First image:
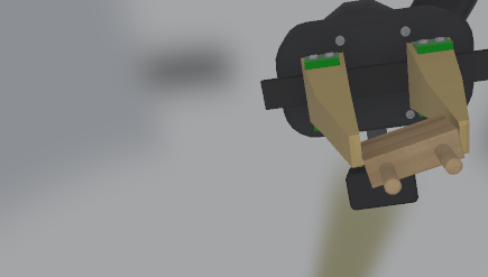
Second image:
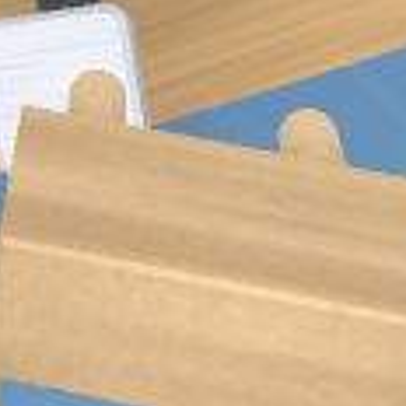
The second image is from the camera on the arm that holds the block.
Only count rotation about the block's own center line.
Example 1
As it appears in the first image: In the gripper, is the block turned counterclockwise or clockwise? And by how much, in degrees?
Counterclockwise, 12°
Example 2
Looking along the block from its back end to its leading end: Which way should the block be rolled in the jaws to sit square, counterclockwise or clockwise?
Counterclockwise
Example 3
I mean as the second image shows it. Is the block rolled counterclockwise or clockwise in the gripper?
Clockwise
